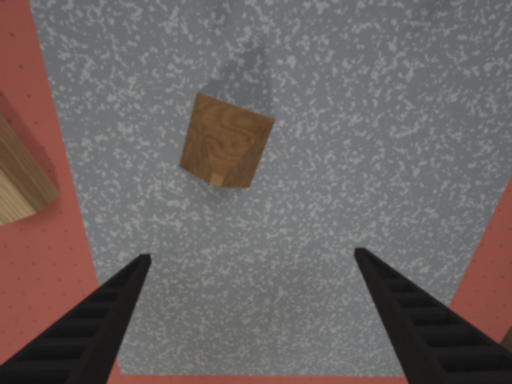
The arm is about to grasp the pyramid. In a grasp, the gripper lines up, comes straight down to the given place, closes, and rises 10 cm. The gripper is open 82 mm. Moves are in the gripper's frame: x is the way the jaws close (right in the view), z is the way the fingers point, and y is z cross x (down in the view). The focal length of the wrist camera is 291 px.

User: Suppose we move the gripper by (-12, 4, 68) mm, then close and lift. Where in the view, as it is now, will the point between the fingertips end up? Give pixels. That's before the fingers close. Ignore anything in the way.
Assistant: (231, 189)

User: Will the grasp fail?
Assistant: Yes

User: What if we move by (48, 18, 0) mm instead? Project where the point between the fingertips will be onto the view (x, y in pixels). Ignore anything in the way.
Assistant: (364, 284)

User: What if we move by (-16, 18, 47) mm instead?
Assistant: (224, 228)

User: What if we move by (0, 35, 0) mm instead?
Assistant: (254, 315)

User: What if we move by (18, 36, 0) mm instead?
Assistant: (293, 316)

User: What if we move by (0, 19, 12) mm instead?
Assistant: (253, 271)

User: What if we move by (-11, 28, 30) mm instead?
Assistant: (232, 260)

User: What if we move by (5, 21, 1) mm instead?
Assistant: (264, 290)
